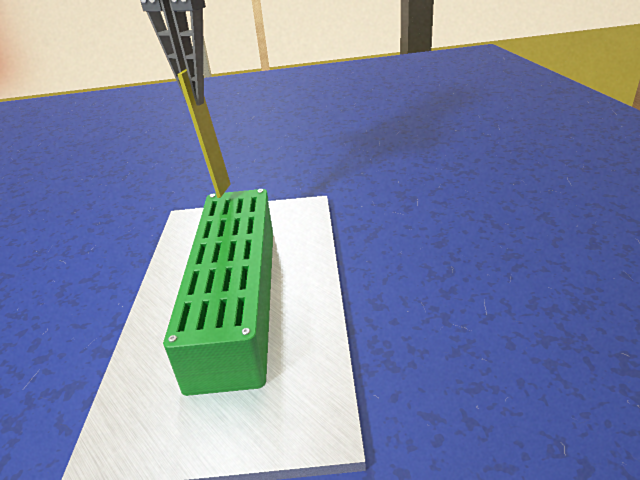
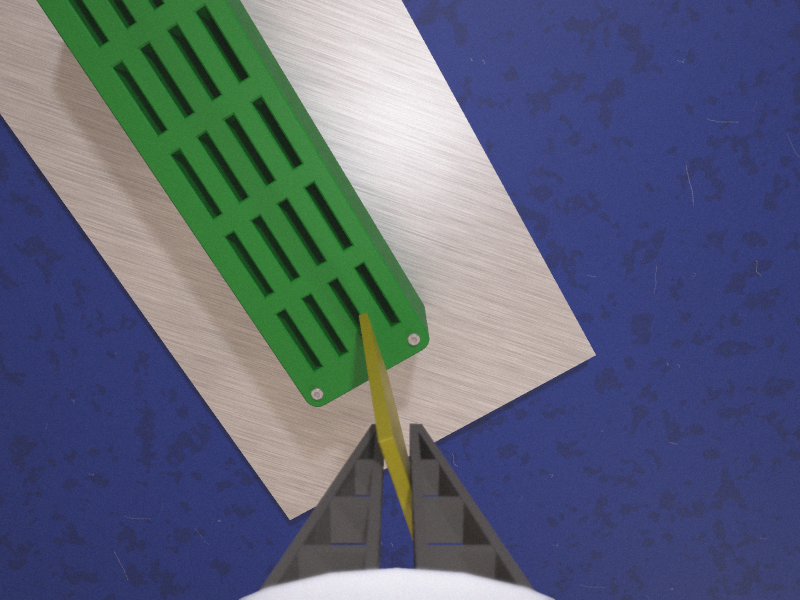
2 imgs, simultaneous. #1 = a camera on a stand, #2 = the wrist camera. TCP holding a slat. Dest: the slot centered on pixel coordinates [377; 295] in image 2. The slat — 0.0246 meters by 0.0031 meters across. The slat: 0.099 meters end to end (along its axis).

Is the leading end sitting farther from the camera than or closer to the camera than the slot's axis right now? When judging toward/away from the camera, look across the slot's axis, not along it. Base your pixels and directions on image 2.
farther

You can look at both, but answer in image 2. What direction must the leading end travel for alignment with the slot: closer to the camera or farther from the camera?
closer

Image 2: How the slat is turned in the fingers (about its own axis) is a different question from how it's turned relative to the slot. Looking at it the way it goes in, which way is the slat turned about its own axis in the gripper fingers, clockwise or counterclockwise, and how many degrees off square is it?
17° counterclockwise

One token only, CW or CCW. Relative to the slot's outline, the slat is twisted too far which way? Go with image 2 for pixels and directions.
CW

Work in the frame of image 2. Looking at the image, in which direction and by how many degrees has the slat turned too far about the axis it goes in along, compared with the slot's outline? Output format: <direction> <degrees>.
clockwise 14

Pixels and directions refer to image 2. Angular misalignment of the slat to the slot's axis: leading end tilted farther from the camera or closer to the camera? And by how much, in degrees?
1 degree farther

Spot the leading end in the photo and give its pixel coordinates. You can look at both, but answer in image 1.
[224, 191]

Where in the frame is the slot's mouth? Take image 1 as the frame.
[213, 207]

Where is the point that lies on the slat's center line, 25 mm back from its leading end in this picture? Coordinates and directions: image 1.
[215, 163]

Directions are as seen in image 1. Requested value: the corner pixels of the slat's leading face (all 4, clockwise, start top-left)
[227, 184], [231, 184], [220, 197], [217, 198]

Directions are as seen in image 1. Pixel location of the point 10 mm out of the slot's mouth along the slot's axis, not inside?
[210, 197]

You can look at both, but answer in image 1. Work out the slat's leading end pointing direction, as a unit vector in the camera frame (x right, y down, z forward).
[0.17, 0.84, 0.52]

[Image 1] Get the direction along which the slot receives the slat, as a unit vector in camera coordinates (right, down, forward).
[0.08, 0.83, 0.55]

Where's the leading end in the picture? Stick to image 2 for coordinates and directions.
[373, 345]

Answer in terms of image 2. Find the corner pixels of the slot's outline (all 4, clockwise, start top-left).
[354, 268], [363, 263], [400, 322], [391, 327]

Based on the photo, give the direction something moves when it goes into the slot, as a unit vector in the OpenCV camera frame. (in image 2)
[0.00, -0.24, 0.97]

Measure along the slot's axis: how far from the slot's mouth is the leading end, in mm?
7.5 mm

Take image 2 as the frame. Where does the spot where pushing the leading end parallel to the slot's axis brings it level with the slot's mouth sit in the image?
[374, 339]

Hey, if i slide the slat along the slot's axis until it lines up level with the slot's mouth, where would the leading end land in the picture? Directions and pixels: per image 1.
[226, 198]

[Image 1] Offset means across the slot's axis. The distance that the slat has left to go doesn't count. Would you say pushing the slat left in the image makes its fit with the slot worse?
No

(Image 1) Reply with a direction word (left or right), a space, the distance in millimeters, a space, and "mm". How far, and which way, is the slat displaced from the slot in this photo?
right 12.0 mm

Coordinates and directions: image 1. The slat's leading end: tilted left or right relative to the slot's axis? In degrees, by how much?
5 degrees right

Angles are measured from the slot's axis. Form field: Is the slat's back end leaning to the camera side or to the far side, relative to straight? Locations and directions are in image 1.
The back end leans 4° to the far side.

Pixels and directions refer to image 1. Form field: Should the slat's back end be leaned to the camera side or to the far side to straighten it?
The back end should be leaned 4° to the camera side.
